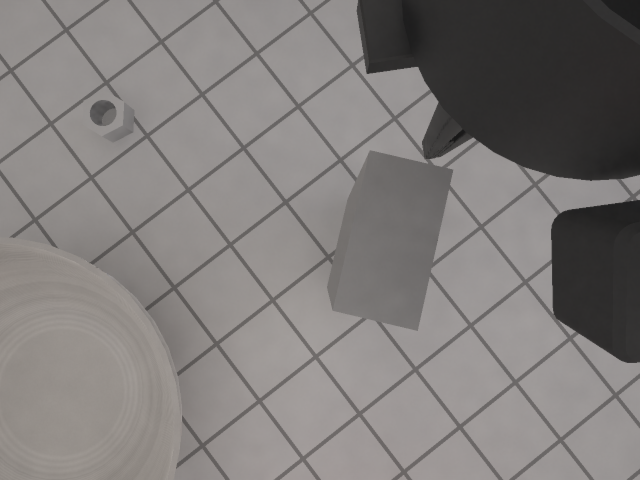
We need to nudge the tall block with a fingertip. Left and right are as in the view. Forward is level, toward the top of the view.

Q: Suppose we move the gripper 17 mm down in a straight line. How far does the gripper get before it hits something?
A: All the way
